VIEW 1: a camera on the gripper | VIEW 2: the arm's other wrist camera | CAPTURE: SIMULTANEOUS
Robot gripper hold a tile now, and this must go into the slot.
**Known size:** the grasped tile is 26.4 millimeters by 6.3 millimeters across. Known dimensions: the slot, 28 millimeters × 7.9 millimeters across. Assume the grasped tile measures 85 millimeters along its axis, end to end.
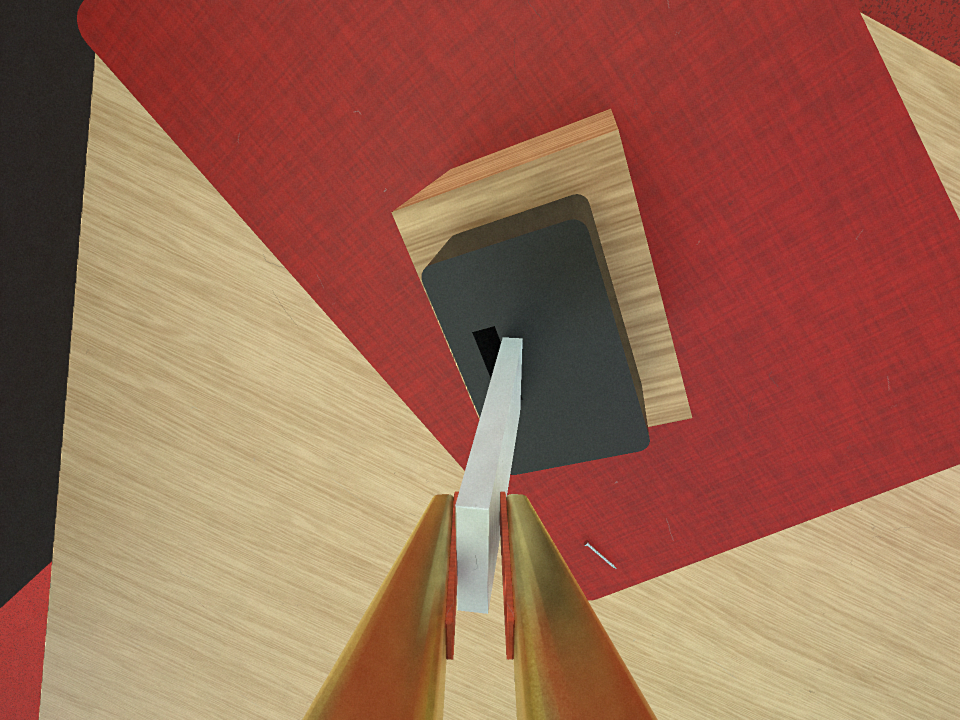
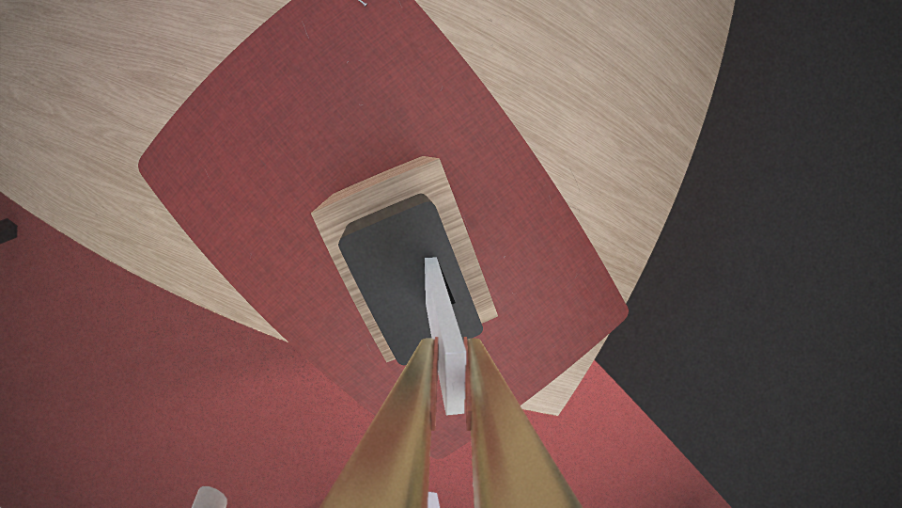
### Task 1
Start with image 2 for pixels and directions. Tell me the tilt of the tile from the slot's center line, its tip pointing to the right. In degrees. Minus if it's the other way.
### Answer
2.9

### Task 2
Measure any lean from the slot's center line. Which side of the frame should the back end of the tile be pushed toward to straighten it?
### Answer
Right

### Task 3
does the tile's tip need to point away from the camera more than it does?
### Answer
yes

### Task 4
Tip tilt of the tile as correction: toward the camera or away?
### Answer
As correction, the tip should be tilted 2.3° away from the camera.

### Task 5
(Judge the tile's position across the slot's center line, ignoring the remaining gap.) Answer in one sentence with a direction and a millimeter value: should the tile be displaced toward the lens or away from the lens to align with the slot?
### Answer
It should be displaced 3.7 mm away from the lens.

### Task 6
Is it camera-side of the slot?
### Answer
Yes.

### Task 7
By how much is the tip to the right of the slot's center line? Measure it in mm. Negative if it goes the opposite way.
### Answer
-3.7

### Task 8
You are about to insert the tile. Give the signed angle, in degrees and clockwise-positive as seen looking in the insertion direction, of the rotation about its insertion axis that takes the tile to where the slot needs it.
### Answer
-20.3°
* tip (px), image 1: (511, 375)
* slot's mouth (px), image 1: (498, 366)
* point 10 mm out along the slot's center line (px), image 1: (493, 381)
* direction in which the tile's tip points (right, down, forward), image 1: [0.14, -0.40, 0.90]
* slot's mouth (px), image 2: (439, 284)
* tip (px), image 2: (431, 281)
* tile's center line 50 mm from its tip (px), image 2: (442, 330)
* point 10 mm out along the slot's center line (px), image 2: (442, 290)
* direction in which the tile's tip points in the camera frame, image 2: [-0.14, -0.33, 0.93]
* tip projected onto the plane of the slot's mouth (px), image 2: (430, 280)
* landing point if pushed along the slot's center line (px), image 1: (512, 373)

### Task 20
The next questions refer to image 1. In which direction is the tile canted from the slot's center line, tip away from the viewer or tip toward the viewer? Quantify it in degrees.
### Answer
away, 3.5°

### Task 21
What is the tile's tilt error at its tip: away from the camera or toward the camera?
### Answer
The tip is off by 3.5° away from the camera.
